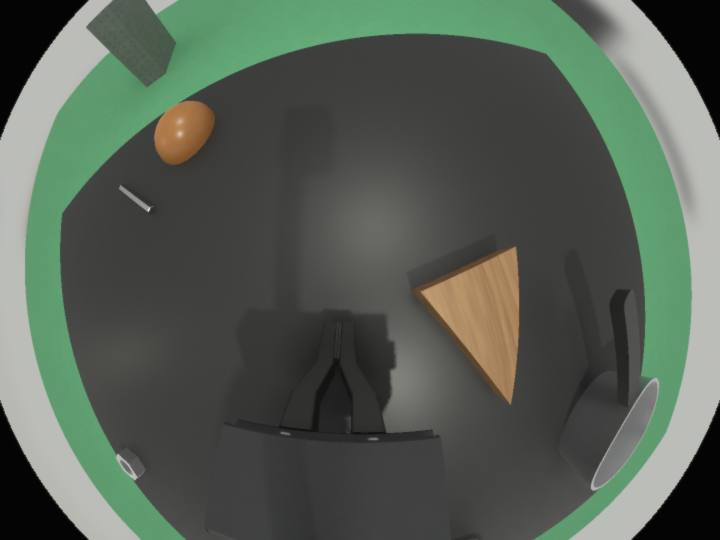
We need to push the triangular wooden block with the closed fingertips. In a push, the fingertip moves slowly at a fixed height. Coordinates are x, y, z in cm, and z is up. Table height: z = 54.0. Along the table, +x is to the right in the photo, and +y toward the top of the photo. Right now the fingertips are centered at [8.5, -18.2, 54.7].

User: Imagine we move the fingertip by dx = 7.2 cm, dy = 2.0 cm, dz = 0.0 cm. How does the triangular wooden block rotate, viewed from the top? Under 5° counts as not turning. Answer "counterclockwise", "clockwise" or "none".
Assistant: clockwise

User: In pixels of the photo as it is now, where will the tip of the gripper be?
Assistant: [453, 294]

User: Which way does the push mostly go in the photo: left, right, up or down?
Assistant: right

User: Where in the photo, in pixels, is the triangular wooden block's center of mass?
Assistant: [482, 317]
